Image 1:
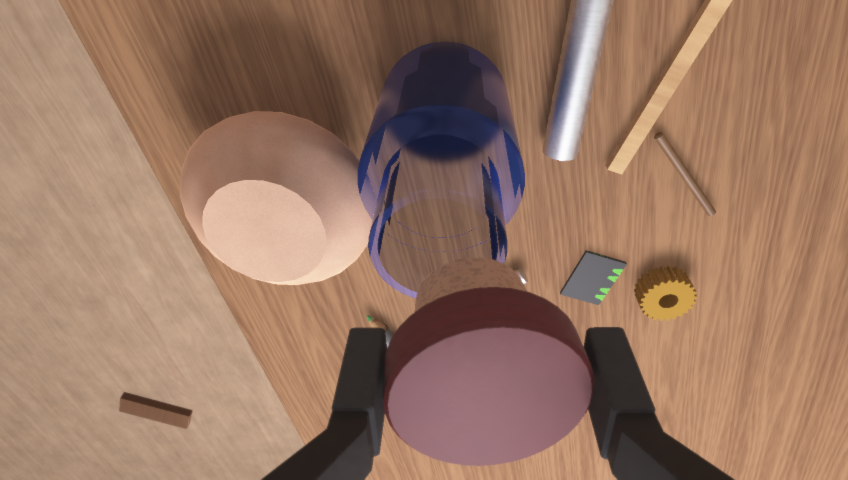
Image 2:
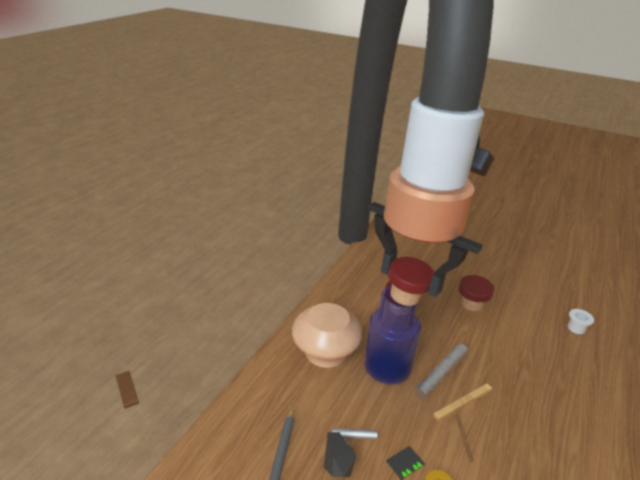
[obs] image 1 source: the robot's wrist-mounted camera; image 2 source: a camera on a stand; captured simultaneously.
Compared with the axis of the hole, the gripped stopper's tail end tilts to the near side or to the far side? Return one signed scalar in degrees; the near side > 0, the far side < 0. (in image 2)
0

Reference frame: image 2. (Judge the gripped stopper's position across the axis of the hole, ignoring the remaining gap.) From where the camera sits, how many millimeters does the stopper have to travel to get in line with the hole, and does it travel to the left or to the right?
5 mm, to the left

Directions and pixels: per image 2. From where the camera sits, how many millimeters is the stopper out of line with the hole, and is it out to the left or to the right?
5 mm, to the right

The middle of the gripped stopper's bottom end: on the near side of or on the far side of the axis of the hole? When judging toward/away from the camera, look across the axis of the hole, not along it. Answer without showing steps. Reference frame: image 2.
Near side

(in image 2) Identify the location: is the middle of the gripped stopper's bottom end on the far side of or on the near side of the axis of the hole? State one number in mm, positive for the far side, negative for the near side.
-12

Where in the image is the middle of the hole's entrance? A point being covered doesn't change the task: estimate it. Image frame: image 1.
(437,250)

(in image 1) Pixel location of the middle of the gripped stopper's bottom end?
(470,302)

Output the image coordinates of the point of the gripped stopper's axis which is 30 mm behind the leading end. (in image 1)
(486,386)

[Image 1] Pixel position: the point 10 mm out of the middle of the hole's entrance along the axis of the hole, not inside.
(436,272)

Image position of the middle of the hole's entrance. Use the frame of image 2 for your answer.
(399,296)

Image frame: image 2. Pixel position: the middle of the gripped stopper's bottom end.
(404,295)

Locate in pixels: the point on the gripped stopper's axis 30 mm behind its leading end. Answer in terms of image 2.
(411,273)

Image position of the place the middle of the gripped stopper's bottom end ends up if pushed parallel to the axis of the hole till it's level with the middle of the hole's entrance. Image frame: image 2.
(403,304)

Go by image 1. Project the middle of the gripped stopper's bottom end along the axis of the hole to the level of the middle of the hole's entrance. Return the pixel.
(469,274)
